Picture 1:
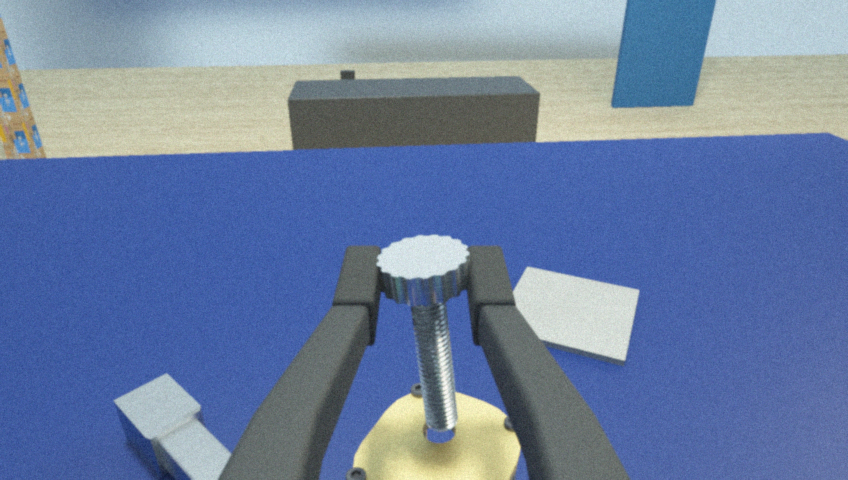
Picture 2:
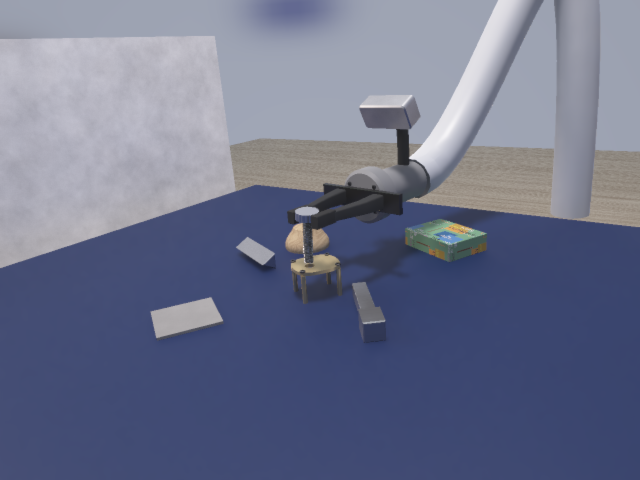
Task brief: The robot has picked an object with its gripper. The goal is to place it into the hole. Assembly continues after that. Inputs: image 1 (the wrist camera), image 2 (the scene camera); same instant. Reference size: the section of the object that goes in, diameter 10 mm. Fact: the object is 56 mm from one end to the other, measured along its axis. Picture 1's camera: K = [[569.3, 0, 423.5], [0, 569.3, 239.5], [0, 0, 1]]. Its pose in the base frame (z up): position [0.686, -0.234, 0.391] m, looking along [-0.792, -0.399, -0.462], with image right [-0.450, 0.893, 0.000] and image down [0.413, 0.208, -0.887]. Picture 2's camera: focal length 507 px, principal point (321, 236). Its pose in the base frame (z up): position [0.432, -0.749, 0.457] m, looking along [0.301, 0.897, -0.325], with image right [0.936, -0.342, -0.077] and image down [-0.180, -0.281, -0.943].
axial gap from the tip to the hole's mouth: 3.9 mm

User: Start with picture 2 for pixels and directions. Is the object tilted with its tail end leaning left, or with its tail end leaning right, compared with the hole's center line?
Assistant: right

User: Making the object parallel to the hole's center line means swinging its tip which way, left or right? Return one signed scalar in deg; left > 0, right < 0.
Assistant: -3
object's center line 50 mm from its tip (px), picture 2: (307, 216)

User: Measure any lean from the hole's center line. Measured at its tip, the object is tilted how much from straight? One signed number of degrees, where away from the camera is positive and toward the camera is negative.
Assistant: +5°

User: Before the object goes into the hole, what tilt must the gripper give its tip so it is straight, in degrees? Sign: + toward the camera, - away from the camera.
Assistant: +5°
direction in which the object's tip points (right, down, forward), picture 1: [0.10, 0.89, 0.43]
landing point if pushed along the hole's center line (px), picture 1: (441, 429)
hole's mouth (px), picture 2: (309, 265)
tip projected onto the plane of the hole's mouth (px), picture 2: (309, 265)
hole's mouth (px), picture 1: (439, 429)
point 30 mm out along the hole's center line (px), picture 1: (440, 351)
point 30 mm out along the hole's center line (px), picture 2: (307, 238)
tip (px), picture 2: (308, 262)
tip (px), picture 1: (441, 420)

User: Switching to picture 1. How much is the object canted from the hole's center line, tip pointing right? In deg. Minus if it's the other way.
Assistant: 6

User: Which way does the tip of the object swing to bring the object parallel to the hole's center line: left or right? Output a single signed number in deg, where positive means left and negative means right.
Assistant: 6
